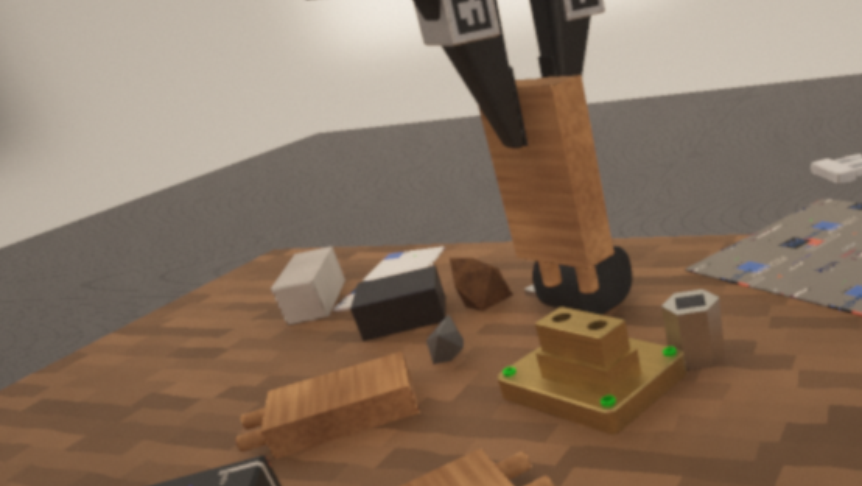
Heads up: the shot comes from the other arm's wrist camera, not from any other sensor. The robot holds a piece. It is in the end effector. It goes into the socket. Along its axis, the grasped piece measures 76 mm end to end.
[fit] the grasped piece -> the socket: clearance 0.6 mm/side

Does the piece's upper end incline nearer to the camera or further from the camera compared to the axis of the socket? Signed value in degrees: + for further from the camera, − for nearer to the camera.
-0.1
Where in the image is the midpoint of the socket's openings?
(578, 321)
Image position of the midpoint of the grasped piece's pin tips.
(570, 286)
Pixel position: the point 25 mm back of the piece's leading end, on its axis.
(557, 225)
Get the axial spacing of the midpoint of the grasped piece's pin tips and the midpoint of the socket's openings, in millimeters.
16
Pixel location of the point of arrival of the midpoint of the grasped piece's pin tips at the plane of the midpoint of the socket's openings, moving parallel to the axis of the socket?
(578, 321)
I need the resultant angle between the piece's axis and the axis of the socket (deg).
0.1
